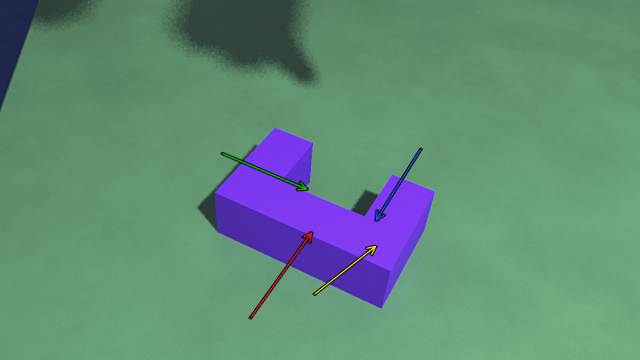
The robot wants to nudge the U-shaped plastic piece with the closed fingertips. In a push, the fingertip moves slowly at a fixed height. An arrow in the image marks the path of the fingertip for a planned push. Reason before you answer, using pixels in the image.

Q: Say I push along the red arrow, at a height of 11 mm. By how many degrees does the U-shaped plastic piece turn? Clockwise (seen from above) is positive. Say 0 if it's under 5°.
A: Center of mass: (320, 218)
Path: (250, 317) to (311, 233)
Looking along the push, its line passes 1 mm left of the center of mass.
That leaves almost no lever to turn it.
Answer: 0
